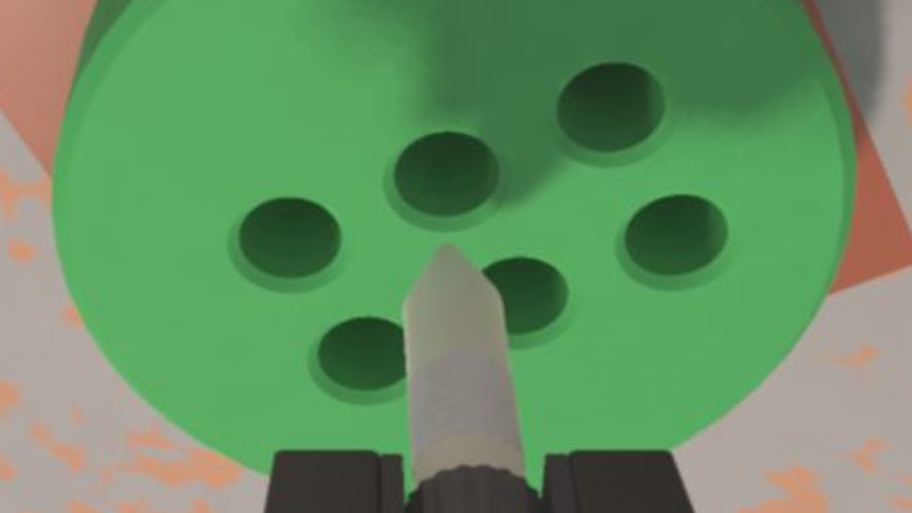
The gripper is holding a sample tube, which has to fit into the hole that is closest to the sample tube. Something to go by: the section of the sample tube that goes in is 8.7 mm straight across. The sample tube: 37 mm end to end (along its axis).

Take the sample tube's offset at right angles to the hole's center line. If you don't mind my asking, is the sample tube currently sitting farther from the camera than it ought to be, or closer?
farther
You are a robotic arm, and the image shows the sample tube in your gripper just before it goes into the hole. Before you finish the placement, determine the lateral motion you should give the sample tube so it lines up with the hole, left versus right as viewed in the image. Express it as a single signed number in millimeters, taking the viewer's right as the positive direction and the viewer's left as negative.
+0.7 mm
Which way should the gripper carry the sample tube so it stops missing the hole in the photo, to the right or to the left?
It should carry it to the right.
